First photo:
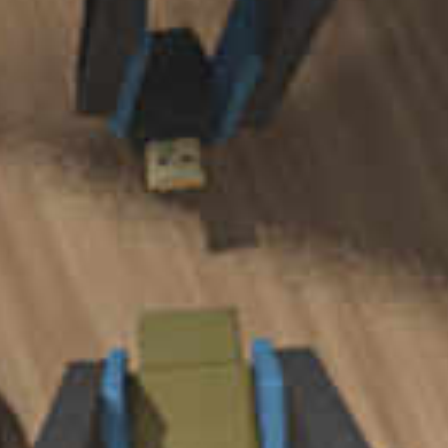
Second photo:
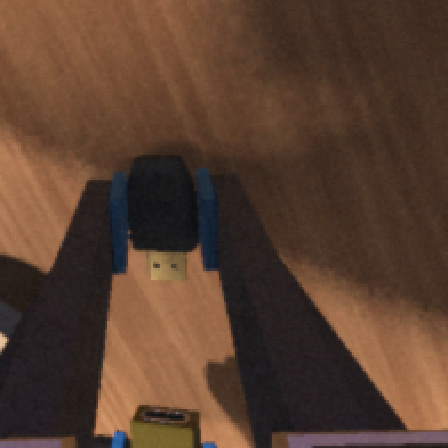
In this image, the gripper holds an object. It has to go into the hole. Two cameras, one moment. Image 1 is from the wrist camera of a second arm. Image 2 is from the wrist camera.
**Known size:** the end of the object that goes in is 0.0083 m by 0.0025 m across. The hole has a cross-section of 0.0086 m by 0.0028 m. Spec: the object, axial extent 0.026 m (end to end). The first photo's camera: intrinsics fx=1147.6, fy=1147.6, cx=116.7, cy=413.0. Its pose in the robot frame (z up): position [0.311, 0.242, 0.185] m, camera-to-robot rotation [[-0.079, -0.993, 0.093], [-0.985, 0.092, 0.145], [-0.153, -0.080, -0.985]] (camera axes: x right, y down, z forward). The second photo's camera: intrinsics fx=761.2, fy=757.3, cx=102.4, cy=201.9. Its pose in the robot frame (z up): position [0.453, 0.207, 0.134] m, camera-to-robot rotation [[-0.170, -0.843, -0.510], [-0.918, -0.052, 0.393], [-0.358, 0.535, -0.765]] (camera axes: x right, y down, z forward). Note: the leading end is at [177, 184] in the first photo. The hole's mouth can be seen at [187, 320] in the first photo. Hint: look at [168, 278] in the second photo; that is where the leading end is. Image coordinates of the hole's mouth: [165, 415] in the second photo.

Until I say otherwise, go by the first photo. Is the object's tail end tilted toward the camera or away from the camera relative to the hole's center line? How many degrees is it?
toward, 3.9 degrees
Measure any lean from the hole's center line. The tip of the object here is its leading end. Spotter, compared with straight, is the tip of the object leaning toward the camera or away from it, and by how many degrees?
Away from the camera, 3.9°
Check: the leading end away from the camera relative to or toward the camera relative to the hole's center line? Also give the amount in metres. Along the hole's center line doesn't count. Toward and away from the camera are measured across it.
away, 0.0085 m
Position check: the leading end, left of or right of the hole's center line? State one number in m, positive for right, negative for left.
-0.0003
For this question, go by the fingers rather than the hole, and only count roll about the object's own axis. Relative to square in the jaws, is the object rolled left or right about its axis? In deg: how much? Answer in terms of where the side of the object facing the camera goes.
left, 17.2 degrees
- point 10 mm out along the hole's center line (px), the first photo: [183, 254]
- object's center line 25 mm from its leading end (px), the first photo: [163, 40]
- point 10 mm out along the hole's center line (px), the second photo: [163, 371]
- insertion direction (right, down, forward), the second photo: [0.06, 0.96, 0.28]
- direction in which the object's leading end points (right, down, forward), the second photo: [0.11, 0.94, 0.33]
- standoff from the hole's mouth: 0.0265 m
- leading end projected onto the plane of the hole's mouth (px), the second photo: [173, 394]
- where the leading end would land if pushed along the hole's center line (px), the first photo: [187, 347]
